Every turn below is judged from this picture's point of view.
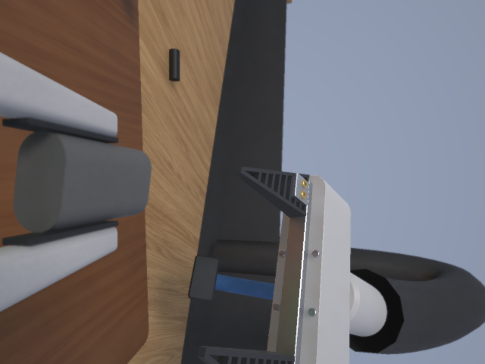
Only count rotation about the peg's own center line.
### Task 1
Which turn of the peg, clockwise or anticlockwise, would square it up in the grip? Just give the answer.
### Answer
Anticlockwise

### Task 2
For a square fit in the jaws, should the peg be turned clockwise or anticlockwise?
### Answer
Anticlockwise
